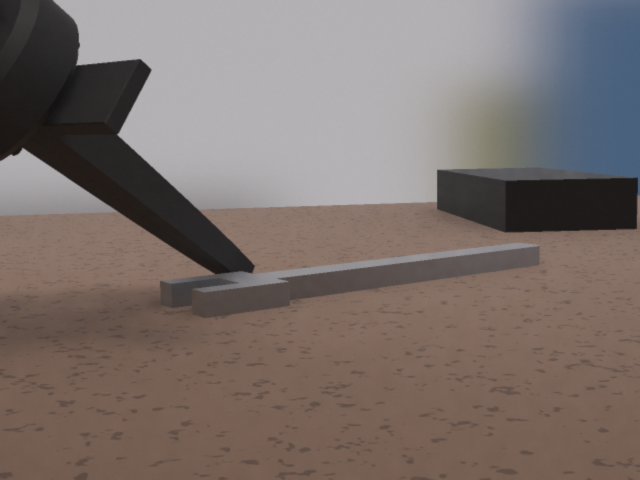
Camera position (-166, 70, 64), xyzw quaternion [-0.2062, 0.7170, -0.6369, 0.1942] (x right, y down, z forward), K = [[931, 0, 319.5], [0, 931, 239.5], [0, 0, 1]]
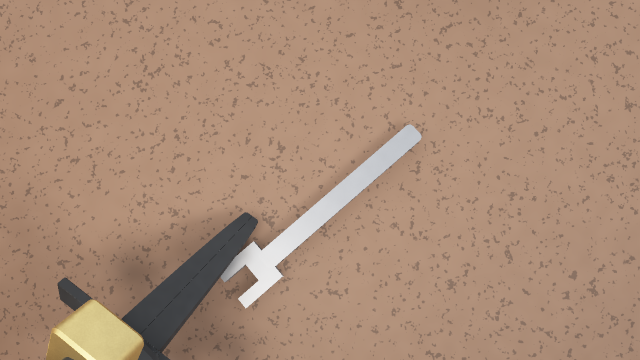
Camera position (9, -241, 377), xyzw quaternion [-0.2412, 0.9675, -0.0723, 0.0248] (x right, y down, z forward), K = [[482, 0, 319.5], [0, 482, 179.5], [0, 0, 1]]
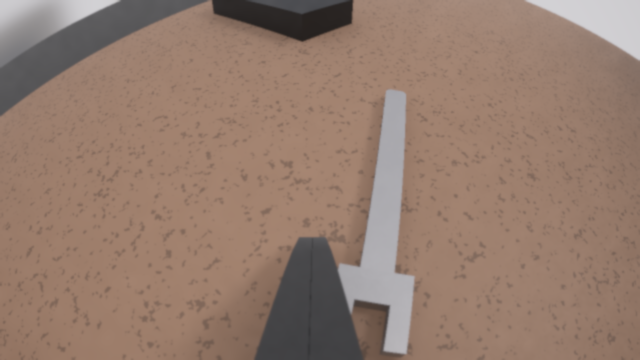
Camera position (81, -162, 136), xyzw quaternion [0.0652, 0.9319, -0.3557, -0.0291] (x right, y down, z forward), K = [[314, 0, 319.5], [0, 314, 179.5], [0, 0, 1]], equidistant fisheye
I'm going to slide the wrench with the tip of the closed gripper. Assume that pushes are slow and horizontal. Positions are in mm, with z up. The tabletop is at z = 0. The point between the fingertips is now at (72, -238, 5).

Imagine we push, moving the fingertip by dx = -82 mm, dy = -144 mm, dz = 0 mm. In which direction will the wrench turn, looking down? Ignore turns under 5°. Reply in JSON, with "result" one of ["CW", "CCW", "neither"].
{"result": "neither"}
